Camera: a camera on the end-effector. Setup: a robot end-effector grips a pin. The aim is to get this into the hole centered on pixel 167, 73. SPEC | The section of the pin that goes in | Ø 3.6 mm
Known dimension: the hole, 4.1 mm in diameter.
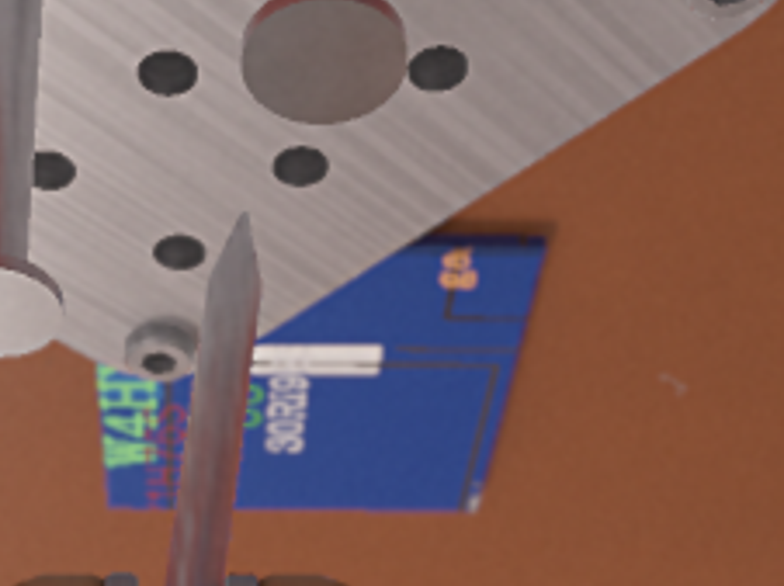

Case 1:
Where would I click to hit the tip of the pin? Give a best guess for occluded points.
[244, 213]
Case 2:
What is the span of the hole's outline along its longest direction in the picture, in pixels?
62 px
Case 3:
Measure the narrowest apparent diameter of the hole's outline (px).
46 px
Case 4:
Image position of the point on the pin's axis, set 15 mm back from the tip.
[217, 415]
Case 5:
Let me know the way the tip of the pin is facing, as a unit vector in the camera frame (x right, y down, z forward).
[0.12, -0.93, 0.34]
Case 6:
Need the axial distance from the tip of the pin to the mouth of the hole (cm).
1.07 cm
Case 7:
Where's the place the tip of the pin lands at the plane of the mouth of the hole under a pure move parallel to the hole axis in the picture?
[243, 91]
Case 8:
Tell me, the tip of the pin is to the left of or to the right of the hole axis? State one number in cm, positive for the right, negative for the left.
0.51
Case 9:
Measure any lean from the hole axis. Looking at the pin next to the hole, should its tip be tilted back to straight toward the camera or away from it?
Its tip should be tilted back away from the camera.
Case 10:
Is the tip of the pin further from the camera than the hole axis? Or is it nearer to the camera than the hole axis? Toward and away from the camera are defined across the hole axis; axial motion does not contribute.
Further
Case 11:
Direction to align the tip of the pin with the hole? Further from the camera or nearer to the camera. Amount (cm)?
Nearer, 0.15 cm
